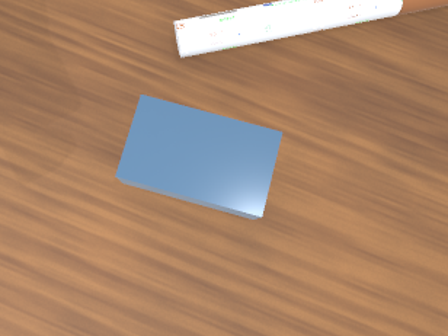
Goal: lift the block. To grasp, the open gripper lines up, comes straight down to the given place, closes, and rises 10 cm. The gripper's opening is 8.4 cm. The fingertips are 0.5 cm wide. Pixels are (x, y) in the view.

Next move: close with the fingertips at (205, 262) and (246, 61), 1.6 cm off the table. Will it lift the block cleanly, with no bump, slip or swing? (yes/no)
yes
